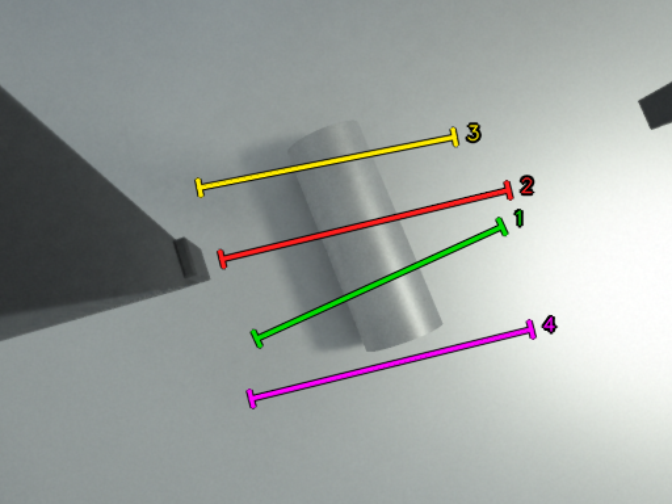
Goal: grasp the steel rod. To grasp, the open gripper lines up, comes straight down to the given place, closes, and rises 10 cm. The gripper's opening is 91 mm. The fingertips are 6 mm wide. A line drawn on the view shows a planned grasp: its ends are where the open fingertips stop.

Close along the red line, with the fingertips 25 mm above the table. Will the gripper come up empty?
Yes.
